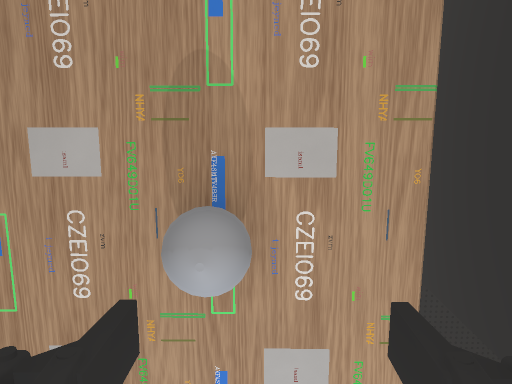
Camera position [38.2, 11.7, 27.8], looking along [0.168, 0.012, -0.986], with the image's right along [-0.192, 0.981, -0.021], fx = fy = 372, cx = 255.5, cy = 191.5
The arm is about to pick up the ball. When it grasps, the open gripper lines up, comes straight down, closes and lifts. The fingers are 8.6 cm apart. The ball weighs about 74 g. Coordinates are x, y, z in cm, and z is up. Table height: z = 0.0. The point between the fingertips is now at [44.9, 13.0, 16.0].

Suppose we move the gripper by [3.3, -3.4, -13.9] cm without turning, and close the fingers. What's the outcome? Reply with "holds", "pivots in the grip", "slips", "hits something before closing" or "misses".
holds

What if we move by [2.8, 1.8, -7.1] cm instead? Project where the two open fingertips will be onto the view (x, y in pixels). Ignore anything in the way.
[206, 311] and [365, 313]

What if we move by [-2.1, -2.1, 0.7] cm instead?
[73, 265] and [346, 267]

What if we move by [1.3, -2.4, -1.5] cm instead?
[87, 326] and [307, 328]

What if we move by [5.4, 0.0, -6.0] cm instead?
[161, 360] and [325, 362]

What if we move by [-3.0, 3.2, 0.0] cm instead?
[246, 263] and [508, 265]
